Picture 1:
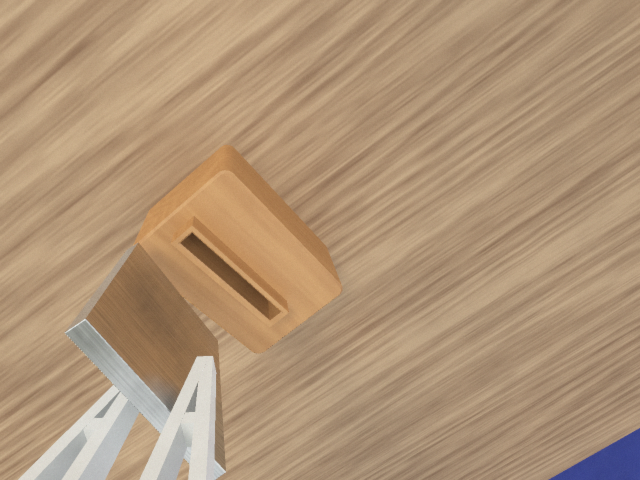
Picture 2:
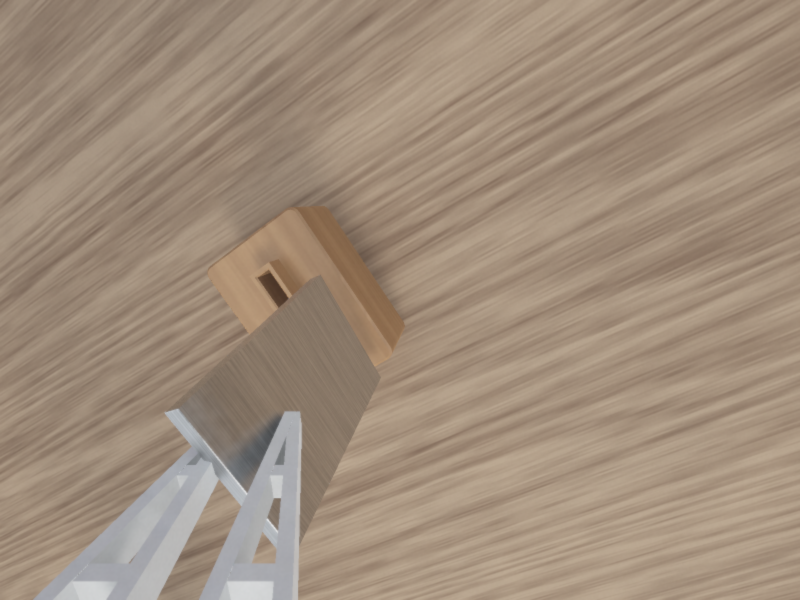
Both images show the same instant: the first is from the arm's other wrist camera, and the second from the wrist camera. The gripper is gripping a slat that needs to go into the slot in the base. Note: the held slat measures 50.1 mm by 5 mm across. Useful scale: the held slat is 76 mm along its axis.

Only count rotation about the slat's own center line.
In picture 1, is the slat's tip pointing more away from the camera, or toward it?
Away
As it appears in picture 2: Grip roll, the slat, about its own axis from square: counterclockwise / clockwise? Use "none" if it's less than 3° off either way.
Counterclockwise
